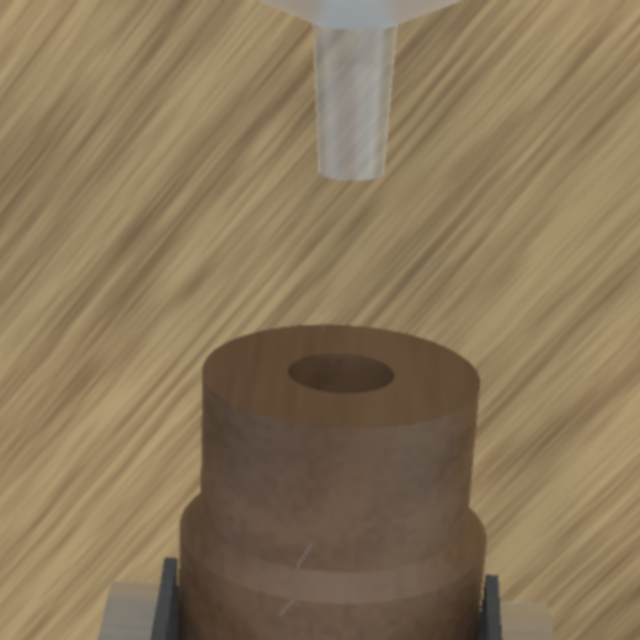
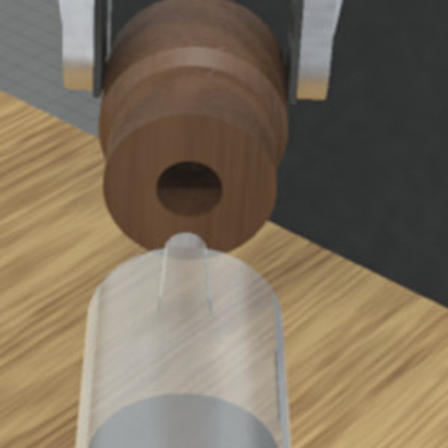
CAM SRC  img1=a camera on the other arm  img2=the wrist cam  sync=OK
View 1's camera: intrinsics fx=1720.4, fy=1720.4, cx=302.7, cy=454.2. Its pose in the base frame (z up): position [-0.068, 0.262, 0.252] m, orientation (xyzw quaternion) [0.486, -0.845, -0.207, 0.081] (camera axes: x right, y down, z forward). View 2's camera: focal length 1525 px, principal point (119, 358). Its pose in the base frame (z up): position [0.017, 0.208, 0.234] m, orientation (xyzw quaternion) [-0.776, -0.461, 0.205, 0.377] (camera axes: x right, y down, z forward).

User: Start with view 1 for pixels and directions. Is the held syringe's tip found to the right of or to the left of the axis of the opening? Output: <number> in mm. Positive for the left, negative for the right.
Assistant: 0.0
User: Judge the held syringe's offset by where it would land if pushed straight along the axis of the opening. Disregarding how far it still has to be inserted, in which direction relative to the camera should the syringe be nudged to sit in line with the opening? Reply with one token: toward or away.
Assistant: away
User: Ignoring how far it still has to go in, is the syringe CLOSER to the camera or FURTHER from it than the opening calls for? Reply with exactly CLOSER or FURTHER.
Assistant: CLOSER
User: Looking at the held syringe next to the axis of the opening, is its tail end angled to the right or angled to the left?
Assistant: Left
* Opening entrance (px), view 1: (341, 372)
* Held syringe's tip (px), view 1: (351, 171)
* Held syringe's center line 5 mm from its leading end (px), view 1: (353, 96)
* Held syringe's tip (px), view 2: (185, 249)
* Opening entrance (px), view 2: (189, 189)
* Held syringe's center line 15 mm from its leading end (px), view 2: (184, 340)
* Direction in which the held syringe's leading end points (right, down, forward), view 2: [0.04, -0.65, 0.76]
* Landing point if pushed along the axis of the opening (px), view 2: (190, 169)
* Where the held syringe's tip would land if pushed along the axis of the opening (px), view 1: (340, 387)
